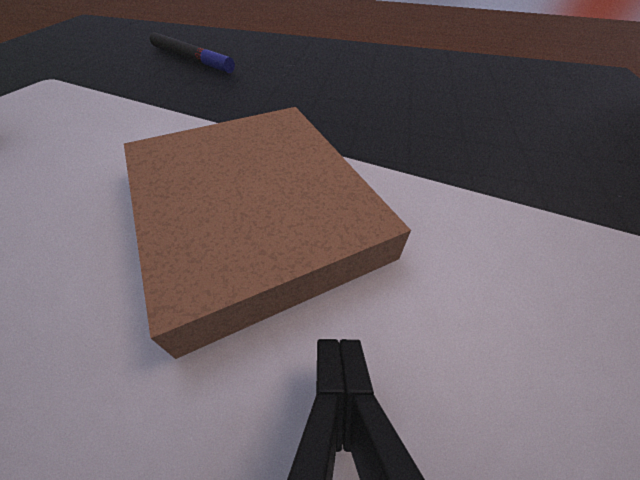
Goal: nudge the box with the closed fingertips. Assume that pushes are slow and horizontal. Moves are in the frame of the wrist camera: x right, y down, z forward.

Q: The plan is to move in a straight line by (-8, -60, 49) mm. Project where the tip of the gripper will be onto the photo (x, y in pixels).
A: (319, 224)

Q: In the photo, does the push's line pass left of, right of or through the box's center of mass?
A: Right of it

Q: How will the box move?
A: It slides, and turns counterclockwise by about 15° (seen from above).

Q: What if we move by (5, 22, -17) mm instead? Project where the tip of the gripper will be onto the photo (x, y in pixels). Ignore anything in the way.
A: (354, 448)
